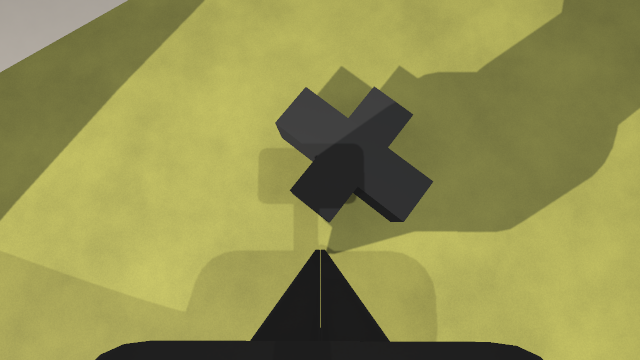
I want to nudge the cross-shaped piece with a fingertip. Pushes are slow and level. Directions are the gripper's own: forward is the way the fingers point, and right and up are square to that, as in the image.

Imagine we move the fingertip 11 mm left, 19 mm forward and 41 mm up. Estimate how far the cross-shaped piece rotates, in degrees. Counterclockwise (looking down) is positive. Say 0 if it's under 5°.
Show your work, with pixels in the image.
The push goes from [320, 258] to [303, 181].
In the image, it goes mostly up.
The center of mass is at [350, 157].
The push's line passes left of the center of mass.
Pushing up, left of the center of mass, turns it clockwise.
Answer: -20
